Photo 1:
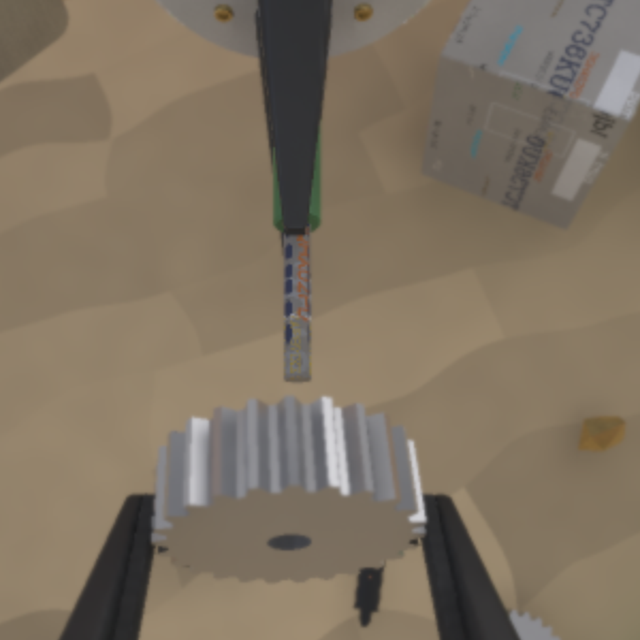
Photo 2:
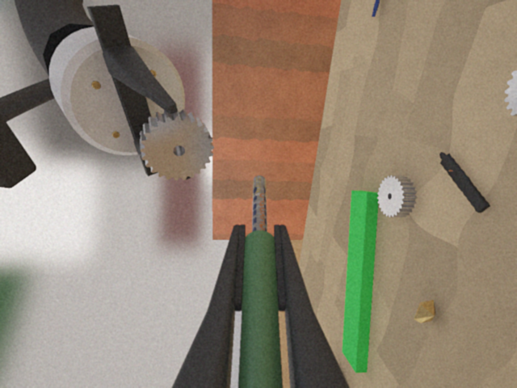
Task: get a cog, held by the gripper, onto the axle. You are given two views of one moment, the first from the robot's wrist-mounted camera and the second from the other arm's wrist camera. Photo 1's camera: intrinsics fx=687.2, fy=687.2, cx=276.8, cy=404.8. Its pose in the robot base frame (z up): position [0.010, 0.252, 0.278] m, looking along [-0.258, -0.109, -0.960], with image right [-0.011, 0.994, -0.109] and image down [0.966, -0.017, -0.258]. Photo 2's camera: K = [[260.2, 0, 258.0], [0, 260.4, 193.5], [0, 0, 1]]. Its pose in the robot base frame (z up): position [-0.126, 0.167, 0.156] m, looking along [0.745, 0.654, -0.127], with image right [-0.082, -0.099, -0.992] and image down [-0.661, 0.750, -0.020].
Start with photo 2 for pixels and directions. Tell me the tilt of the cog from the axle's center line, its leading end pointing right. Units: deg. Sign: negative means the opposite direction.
20

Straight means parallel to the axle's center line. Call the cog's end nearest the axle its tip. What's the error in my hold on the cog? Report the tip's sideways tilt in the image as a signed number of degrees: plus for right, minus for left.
20°

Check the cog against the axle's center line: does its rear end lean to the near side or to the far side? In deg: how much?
far side, 8°

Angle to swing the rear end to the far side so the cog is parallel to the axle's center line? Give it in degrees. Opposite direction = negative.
-8
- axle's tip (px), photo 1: [297, 379]
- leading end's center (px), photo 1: [285, 463]
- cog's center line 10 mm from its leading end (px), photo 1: [288, 529]
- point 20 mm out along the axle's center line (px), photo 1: [297, 475]
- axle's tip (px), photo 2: [259, 180]
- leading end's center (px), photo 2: [179, 150]
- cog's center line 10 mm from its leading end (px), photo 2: [176, 142]
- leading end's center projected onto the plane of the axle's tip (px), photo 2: [168, 176]
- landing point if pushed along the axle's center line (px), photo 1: [285, 319]
